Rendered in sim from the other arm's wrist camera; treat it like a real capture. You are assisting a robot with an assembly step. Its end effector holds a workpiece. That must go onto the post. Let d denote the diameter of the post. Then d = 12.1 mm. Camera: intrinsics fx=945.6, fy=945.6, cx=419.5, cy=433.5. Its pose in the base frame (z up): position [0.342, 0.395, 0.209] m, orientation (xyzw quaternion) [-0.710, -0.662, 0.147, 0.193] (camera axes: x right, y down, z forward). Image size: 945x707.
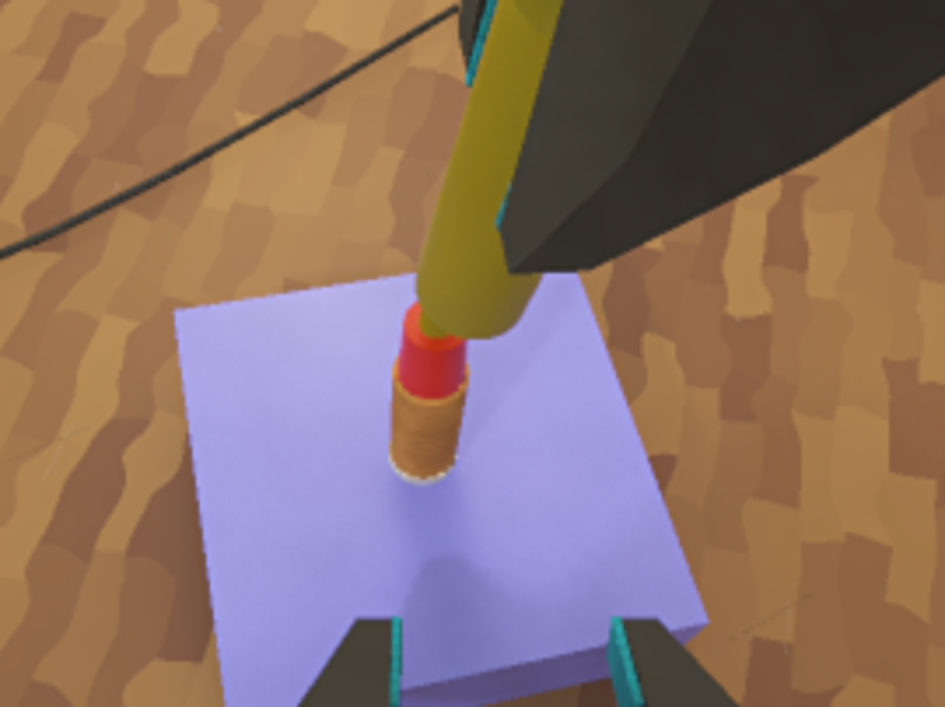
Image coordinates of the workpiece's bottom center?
[470, 290]
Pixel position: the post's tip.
[440, 287]
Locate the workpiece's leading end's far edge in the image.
[477, 242]
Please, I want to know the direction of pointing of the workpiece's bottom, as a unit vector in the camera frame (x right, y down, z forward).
[-0.17, 0.39, 0.91]
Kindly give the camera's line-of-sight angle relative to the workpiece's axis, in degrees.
34 degrees
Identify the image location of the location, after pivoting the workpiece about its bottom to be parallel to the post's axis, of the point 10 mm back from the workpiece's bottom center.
[477, 246]
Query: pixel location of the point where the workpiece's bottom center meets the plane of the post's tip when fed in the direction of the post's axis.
[467, 312]
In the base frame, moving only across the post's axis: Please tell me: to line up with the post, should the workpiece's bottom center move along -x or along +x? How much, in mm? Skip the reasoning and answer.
-x, 5.0 mm
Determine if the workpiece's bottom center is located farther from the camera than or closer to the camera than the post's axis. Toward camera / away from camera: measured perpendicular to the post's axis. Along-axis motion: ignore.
Closer
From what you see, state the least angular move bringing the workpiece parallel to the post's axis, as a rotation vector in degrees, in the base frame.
[7, -5, 0]
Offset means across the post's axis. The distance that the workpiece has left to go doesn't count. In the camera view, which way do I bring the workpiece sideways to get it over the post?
To the left
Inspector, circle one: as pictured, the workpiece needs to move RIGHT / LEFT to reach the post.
Left
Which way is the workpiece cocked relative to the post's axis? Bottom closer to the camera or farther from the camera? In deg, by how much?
Farther, 4 degrees
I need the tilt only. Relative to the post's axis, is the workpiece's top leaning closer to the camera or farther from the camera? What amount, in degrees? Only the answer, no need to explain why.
Closer, 4 degrees
